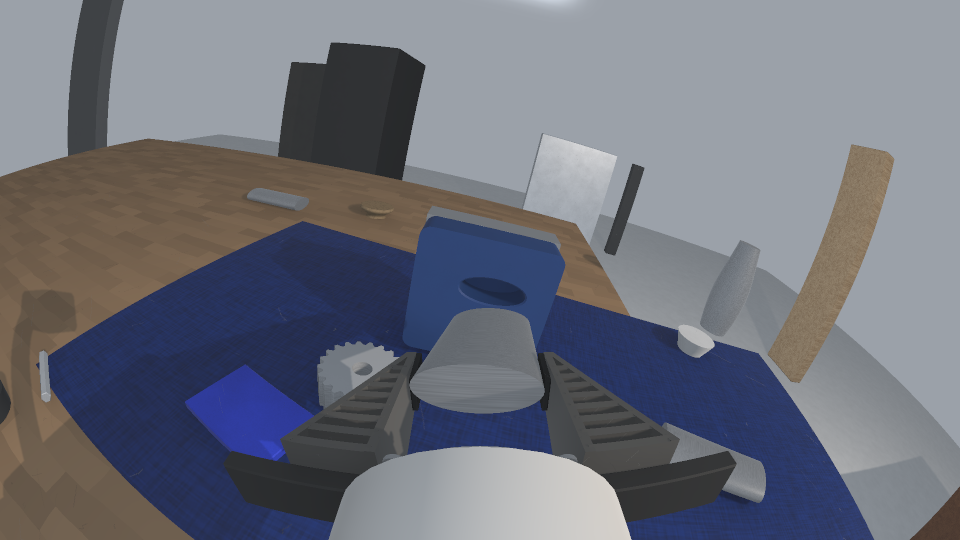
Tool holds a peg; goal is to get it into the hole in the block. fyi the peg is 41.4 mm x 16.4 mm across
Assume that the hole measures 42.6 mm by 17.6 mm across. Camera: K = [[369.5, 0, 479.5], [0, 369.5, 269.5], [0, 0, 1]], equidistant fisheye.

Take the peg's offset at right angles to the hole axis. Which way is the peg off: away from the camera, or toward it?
toward
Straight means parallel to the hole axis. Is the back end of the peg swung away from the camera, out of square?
No
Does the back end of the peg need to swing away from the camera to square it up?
Yes
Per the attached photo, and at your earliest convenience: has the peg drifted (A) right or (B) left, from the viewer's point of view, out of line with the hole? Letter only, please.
B
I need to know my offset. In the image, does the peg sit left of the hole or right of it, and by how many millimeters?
Left of it, 1.7 mm
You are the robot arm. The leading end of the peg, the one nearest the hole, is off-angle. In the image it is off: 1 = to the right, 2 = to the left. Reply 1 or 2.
1
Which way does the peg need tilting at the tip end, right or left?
Left
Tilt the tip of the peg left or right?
Left
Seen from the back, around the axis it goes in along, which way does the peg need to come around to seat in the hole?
Clockwise
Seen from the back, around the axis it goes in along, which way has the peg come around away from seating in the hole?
Counterclockwise
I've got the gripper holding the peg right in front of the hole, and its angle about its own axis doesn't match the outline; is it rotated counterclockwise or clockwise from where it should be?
It's rotated 13° counterclockwise from where it should be.
